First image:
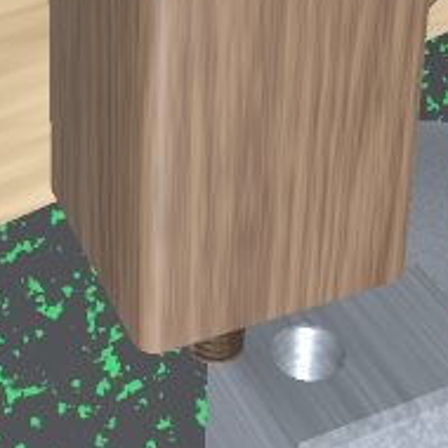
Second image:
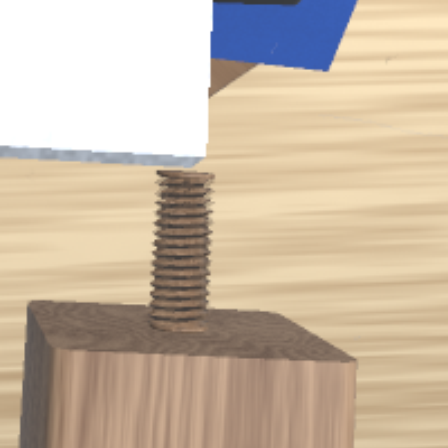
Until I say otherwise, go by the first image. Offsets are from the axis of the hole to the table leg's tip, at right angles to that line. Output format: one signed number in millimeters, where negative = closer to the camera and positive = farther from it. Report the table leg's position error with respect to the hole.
-0.9
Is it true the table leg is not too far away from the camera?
Yes
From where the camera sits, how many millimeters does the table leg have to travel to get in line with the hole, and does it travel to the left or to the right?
9.5 mm, to the right
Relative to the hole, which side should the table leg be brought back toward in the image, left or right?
Right
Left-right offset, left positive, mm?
9.5 mm
